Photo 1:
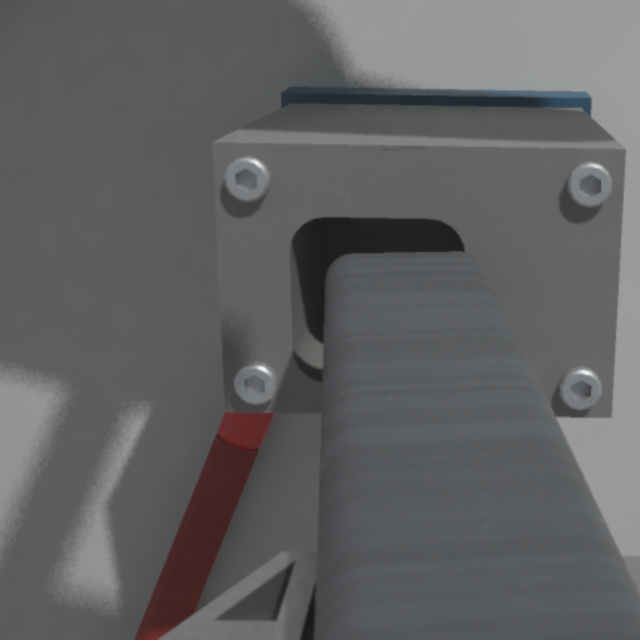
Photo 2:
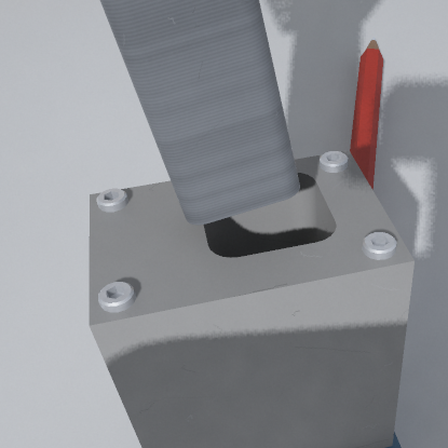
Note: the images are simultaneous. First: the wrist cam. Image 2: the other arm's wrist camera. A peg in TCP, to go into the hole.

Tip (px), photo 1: (407, 328)
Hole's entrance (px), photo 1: (377, 302)
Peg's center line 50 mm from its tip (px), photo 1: (439, 498)
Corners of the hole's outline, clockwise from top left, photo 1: (288, 216), (465, 219), (463, 385), (293, 383)
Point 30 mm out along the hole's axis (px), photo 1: (355, 368)
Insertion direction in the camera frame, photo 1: [0.00, -0.25, 0.97]
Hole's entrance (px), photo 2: (265, 211)
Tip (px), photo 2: (236, 182)
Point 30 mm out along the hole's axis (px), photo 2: (250, 78)
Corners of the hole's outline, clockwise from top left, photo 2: (195, 188), (309, 168), (343, 237), (211, 262)
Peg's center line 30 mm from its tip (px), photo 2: (192, 38)
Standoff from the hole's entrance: 7 mm
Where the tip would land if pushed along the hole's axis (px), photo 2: (240, 211)
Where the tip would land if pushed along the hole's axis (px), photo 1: (410, 314)
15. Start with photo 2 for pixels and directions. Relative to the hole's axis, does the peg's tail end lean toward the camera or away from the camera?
Away
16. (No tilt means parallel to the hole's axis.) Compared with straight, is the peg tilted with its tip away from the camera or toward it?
It's tilted with its tip toward the camera.
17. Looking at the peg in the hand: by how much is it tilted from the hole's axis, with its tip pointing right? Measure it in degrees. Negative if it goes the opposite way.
8
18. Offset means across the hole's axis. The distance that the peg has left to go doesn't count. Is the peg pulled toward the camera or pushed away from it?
pushed
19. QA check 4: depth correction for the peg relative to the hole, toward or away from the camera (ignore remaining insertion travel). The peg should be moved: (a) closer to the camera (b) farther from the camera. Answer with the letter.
a
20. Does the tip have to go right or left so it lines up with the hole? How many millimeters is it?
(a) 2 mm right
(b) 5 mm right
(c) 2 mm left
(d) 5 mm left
b
